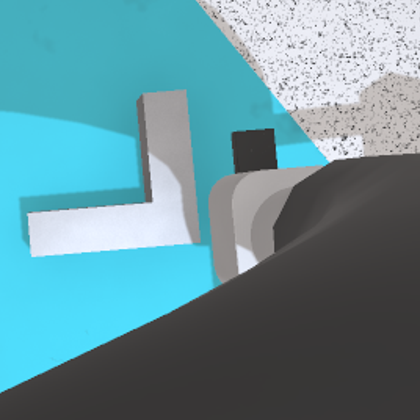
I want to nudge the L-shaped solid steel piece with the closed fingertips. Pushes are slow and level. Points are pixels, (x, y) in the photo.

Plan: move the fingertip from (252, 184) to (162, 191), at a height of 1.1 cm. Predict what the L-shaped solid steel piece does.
It slides along with almost no turn.
